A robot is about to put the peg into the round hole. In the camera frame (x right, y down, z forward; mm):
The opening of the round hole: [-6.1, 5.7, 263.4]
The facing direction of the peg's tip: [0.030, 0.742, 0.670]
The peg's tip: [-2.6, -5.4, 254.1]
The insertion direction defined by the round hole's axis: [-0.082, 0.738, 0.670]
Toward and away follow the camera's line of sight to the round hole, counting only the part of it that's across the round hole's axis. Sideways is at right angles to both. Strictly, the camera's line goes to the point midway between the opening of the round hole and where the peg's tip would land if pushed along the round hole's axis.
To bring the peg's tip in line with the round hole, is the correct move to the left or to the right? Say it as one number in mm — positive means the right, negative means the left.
-2.2

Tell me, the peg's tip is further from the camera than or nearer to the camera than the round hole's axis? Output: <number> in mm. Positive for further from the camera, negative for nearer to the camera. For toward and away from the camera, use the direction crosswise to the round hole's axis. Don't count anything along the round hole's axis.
0.6

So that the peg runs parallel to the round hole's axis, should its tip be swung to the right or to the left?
left
